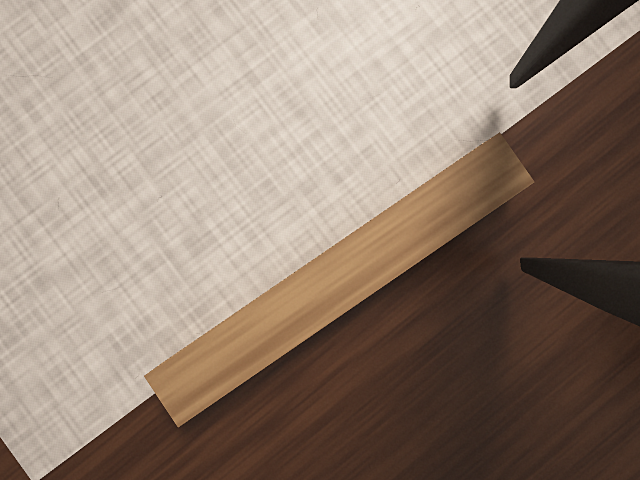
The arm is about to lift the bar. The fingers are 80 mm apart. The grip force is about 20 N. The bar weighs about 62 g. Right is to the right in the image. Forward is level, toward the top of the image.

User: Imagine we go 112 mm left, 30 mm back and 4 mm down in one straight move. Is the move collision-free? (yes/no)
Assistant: no
